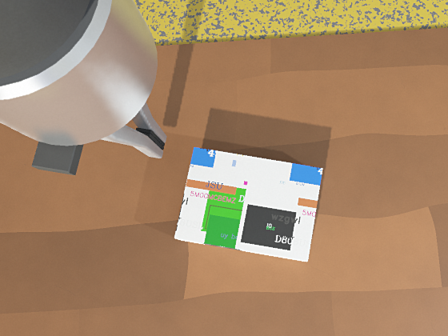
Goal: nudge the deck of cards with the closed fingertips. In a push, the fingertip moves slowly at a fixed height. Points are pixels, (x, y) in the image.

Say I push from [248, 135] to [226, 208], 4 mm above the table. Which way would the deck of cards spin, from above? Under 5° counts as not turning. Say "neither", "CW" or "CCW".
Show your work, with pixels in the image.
In the image, it goes mostly down.
The center of mass is at [250, 205].
The push's line passes left of the center of mass.
Pushing down, left of the center of mass, turns it counterclockwise.
Answer: CCW
